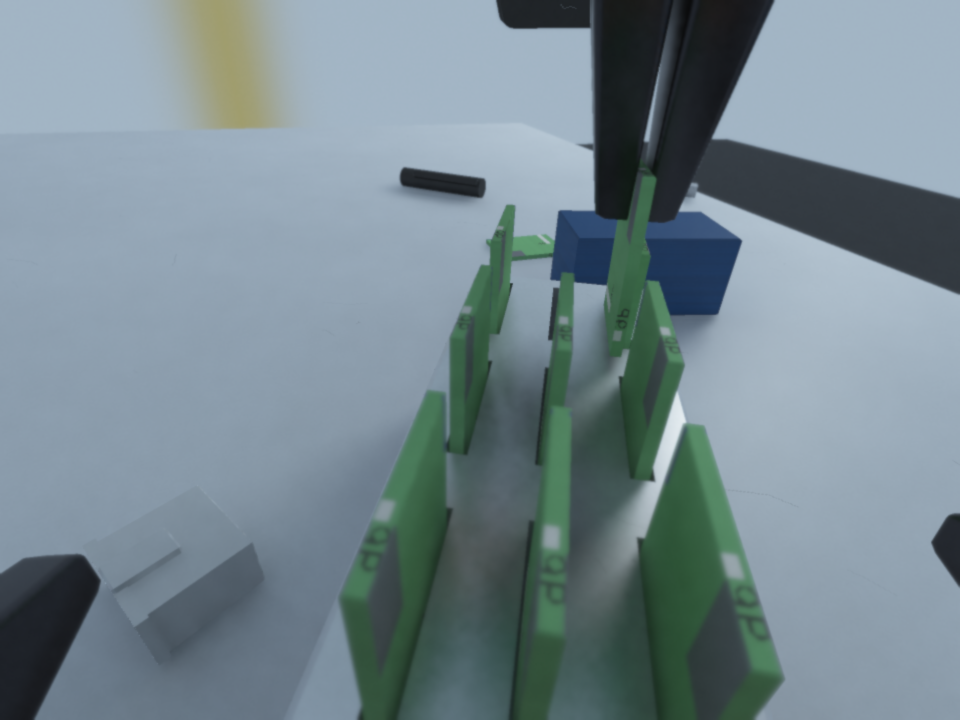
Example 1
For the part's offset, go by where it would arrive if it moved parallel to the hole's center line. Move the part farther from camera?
Yes
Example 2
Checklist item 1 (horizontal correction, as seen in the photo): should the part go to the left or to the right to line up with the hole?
Left
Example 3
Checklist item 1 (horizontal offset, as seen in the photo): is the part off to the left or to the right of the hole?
Right
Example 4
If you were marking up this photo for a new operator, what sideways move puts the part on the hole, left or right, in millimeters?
Left, 11.5 mm
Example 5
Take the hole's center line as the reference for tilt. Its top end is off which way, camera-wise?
Away from the camera.
